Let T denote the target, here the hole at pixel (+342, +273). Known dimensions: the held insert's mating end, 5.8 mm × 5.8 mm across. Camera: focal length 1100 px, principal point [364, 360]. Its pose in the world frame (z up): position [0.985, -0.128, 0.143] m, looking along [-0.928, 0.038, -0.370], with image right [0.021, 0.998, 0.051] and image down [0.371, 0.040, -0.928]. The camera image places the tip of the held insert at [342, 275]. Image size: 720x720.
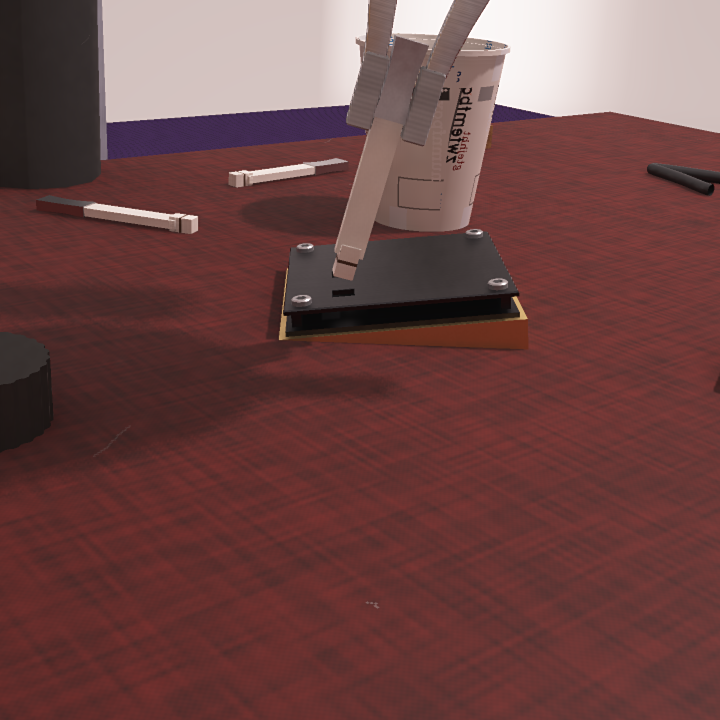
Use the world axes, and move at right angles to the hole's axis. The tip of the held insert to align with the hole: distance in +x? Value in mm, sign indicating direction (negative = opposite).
-30.5

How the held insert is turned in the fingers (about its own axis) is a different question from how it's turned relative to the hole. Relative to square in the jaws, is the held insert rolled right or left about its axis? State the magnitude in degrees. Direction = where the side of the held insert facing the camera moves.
3° right

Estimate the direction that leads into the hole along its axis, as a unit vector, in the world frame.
[0.00, 0.13, -0.99]

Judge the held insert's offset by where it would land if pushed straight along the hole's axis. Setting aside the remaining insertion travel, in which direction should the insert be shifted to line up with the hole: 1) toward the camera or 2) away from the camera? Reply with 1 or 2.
2

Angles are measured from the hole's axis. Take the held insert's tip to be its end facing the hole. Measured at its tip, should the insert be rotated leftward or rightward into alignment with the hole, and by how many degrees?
Rightward, 21°

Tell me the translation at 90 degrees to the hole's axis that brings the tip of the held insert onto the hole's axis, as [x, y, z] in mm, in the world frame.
[-30.5, -0.6, 0.0]

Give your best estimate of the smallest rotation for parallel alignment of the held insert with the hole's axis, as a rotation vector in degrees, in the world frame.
[21, 1, 0]
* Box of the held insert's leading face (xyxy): [332, 270, 352, 280]
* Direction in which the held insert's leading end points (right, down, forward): [-0.28, 0.90, 0.34]
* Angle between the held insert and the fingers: 0°
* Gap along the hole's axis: 9.0 mm
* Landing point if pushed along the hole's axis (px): [344, 304]
